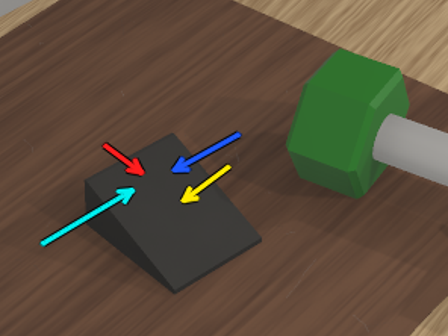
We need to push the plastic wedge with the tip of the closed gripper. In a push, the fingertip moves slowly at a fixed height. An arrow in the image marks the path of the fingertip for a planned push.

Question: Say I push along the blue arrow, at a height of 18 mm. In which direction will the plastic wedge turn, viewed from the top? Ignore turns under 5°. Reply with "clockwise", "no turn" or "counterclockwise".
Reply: counterclockwise
